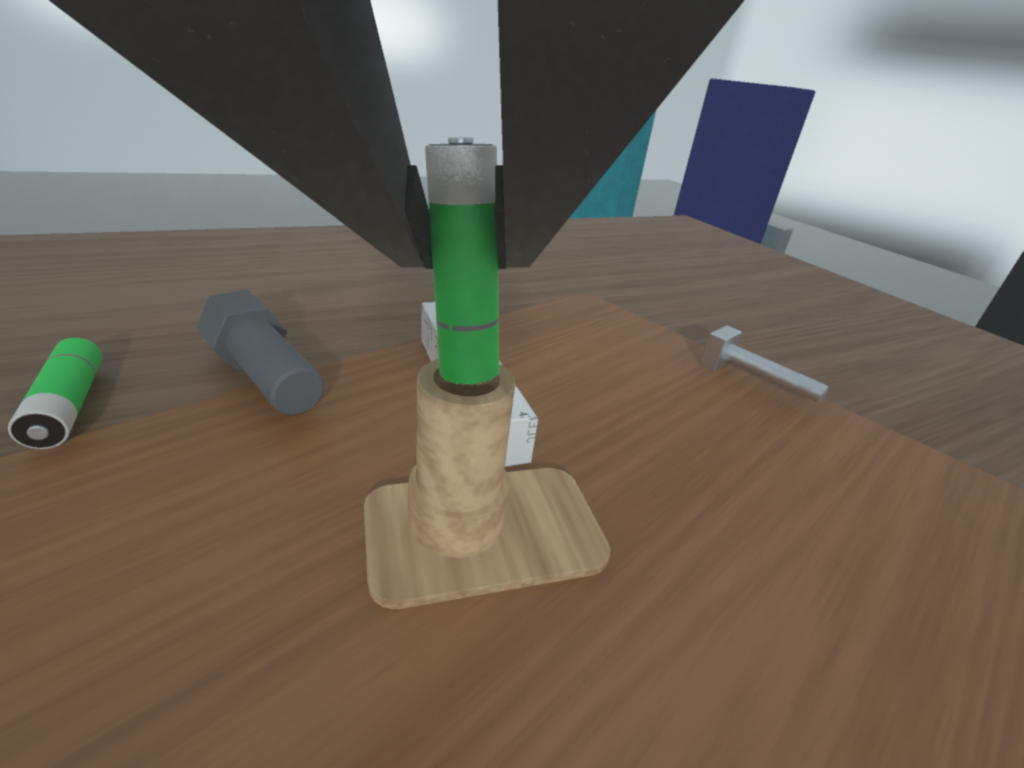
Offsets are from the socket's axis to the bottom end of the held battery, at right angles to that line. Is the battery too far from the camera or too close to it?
Too close to the camera, by 1.2 mm.
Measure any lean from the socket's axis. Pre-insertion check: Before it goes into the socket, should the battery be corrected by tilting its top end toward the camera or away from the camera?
Its top end should be tilted 6° toward the camera.
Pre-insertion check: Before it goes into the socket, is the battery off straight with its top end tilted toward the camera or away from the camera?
Its top end is tilted 6° away from the camera.
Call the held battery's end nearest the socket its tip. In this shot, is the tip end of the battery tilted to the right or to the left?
It's tilted to the right.
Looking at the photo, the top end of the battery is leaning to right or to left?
left
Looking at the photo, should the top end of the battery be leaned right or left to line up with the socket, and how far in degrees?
Right, 6°
